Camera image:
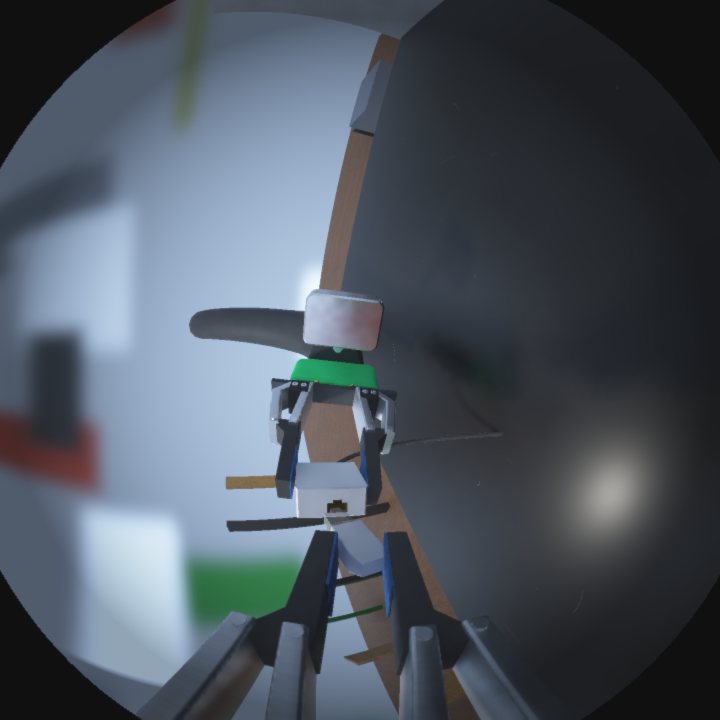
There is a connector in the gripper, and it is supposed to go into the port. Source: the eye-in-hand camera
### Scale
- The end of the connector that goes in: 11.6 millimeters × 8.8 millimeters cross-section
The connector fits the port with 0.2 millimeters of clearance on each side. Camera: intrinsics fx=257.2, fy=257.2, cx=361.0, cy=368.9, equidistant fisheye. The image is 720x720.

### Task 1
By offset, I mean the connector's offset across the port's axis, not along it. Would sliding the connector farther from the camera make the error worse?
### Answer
No
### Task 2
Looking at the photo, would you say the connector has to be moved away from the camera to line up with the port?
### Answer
Yes
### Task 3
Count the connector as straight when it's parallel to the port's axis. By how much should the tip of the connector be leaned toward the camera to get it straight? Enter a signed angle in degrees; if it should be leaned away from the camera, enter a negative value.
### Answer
-4°
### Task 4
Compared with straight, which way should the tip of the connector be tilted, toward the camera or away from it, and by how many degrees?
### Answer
Away from the camera, 4°
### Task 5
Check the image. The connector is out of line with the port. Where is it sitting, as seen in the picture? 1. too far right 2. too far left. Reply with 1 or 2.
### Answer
2
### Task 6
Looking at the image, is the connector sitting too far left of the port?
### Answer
Yes
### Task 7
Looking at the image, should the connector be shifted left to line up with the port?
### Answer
No
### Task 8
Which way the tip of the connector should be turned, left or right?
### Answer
It should be turned to the right.
